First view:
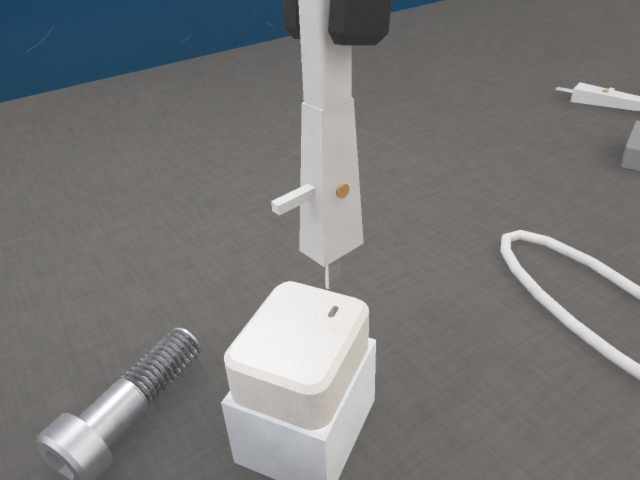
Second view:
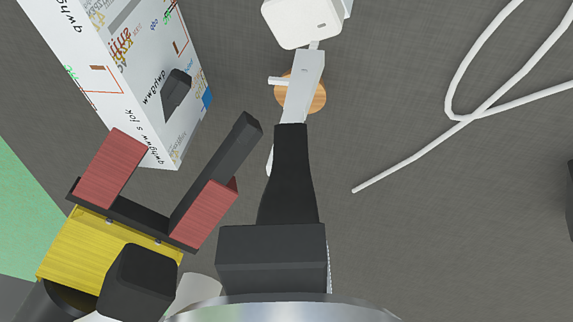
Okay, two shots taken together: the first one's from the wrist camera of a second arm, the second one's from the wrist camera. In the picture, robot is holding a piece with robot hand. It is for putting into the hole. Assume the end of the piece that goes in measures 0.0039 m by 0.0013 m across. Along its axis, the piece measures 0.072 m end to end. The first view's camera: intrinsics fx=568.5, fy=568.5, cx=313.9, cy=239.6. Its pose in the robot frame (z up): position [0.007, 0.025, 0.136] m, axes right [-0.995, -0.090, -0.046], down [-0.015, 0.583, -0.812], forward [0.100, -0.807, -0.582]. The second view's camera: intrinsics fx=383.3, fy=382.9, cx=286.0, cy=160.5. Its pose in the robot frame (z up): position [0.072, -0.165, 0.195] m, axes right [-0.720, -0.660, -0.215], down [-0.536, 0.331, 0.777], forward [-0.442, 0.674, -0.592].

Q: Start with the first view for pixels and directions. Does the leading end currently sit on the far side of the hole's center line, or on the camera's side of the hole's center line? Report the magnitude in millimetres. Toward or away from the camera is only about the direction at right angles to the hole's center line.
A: 2 mm to the camera's side

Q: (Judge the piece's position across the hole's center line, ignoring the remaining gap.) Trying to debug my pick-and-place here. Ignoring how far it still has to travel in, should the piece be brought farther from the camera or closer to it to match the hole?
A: Farther

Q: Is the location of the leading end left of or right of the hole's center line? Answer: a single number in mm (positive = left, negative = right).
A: 0

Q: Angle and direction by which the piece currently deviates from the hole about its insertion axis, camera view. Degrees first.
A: 24° clockwise

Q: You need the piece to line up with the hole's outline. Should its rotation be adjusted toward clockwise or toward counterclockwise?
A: It should be adjusted toward counterclockwise.

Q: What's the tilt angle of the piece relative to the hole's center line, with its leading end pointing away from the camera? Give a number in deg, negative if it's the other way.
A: 1

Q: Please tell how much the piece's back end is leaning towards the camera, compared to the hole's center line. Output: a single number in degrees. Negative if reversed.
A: 1
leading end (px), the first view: (332, 284)
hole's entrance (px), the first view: (333, 311)
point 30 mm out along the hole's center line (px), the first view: (329, 208)
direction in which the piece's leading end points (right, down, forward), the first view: [0.04, 0.81, 0.59]
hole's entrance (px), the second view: (321, 25)
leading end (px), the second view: (315, 41)
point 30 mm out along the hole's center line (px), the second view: (309, 67)
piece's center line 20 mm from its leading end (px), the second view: (306, 70)
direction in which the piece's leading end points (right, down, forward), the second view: [0.22, -0.78, 0.58]
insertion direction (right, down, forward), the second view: [0.21, -0.78, 0.59]
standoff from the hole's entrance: 10 mm
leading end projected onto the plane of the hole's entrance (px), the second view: (318, 28)
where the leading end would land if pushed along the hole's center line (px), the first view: (333, 317)
